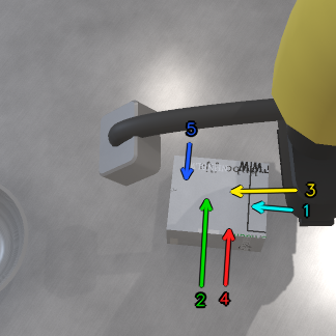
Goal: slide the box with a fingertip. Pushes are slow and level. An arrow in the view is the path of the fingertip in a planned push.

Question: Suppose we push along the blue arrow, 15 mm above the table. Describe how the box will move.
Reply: It slides, and turns counterclockwise by about 15° (seen from above).
